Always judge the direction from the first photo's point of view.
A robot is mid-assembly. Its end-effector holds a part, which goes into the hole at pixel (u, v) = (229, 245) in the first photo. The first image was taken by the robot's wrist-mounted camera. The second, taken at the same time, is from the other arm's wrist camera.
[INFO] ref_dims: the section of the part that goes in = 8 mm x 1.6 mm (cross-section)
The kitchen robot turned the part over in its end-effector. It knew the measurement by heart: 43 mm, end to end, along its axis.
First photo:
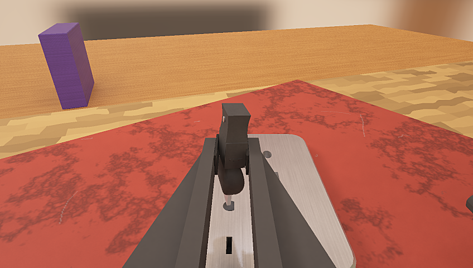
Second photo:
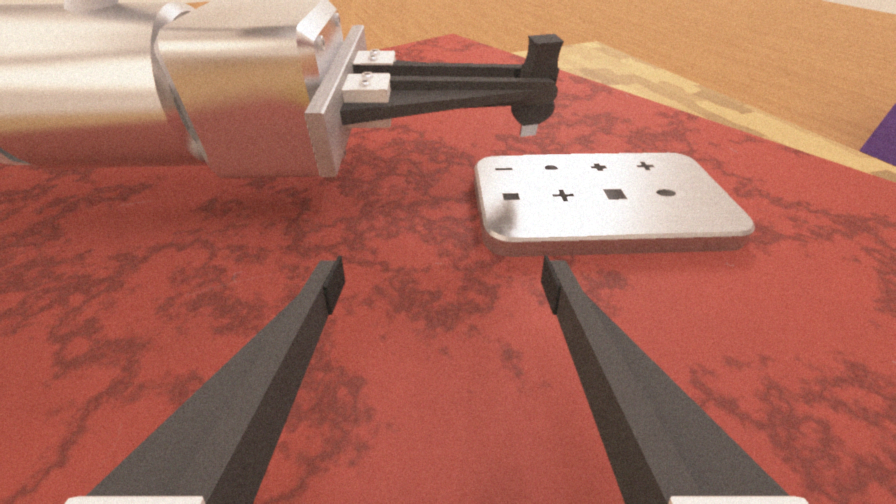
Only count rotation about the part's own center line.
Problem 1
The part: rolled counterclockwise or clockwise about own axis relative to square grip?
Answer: counterclockwise
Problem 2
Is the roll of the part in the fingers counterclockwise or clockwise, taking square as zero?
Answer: counterclockwise
